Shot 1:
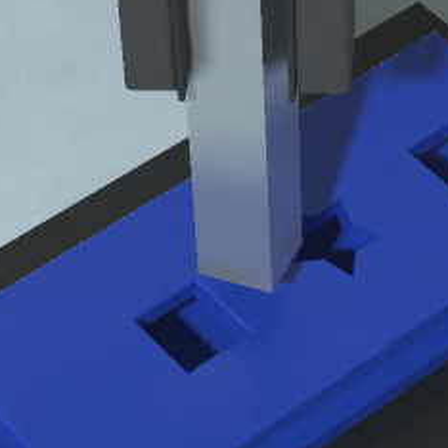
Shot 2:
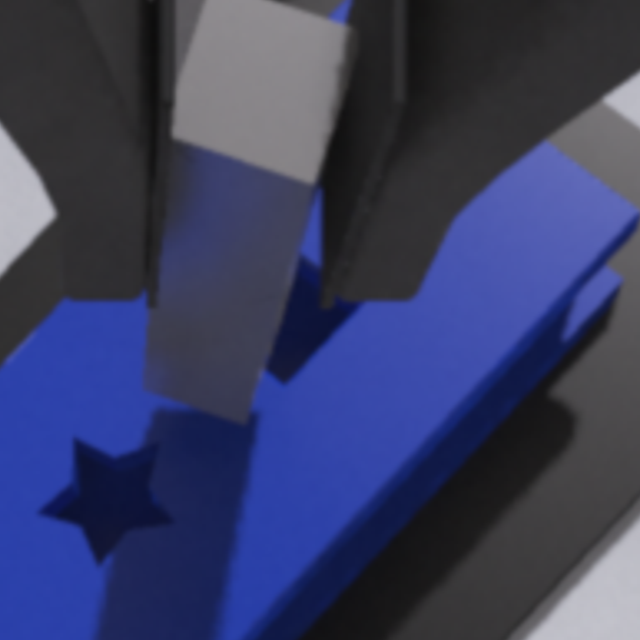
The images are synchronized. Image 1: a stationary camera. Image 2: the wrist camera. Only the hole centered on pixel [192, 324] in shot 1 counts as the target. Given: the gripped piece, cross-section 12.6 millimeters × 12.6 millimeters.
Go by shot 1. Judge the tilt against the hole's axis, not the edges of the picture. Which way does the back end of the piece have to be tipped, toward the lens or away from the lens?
Toward the lens

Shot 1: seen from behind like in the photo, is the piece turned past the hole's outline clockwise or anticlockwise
anticlockwise

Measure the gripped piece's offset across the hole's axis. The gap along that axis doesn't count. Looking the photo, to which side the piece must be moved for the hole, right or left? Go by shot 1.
Left

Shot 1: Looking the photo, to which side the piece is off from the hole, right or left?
Right

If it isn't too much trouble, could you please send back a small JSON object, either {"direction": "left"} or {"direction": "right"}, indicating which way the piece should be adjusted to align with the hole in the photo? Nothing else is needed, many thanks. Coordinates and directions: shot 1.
{"direction": "left"}

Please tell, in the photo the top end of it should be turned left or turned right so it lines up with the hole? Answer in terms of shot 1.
right

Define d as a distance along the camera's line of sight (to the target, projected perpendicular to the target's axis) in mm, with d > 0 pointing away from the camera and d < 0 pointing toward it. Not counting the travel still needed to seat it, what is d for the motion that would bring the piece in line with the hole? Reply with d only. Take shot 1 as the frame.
-9.2

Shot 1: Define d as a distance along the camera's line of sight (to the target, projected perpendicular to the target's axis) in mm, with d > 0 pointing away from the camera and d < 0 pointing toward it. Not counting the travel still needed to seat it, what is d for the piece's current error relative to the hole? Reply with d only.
9.2

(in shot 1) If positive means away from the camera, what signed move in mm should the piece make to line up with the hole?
-9.2 mm

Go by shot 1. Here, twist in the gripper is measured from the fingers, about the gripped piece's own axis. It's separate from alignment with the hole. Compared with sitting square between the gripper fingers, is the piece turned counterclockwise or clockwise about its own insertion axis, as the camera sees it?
Clockwise

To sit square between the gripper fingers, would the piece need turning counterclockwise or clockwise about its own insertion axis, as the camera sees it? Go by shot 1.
Counterclockwise
